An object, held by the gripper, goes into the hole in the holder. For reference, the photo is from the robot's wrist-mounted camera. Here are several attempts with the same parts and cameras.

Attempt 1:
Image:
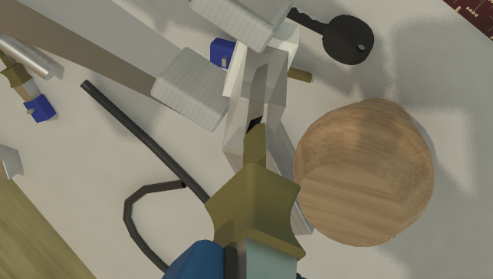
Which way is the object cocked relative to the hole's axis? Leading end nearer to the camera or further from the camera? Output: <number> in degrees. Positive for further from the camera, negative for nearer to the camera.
1
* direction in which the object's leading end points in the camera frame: [-0.06, -0.67, 0.74]

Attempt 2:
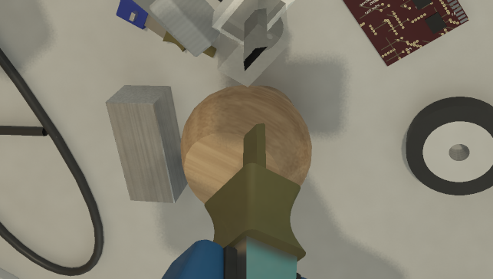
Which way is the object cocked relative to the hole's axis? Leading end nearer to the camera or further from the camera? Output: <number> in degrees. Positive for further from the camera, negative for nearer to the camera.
0
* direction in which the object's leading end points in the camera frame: [-0.06, -0.67, 0.74]

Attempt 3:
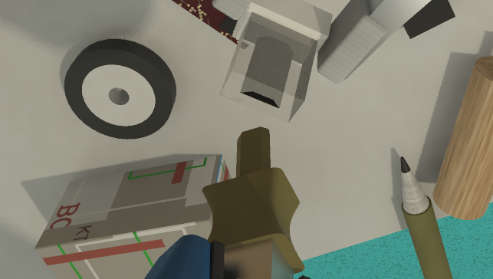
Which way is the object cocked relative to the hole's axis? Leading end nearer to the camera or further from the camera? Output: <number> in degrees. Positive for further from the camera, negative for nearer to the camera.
12
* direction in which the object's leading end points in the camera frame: [-0.06, -0.67, 0.74]

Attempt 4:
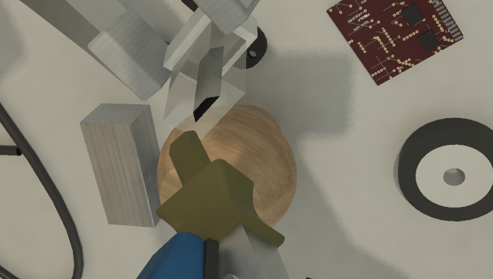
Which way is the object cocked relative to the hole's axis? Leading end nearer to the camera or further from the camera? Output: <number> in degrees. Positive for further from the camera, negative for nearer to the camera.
7
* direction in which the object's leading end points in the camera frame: [-0.43, -0.58, 0.69]

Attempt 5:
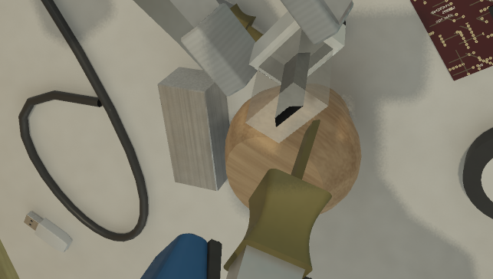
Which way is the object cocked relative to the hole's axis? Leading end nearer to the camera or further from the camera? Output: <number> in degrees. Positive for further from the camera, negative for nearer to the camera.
-5
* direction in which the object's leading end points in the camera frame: [0.26, -0.74, 0.62]

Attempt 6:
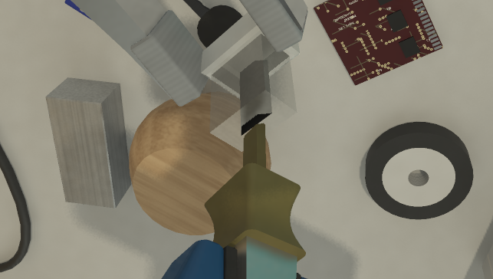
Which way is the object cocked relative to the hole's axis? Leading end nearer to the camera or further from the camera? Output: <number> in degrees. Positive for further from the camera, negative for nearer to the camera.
3
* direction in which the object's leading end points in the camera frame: [-0.06, -0.67, 0.74]

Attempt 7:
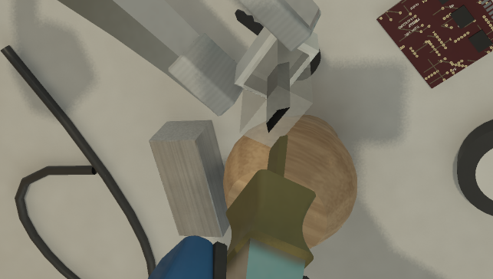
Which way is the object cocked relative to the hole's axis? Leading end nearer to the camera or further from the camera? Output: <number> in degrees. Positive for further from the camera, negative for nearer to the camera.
3
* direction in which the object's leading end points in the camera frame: [0.05, -0.61, 0.79]

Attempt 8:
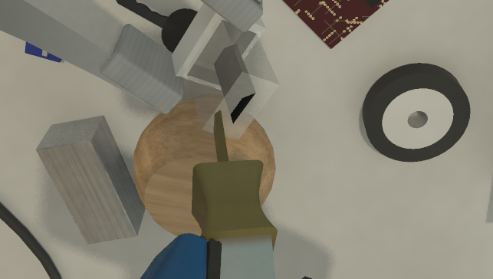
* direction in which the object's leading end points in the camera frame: [-0.21, -0.69, 0.69]
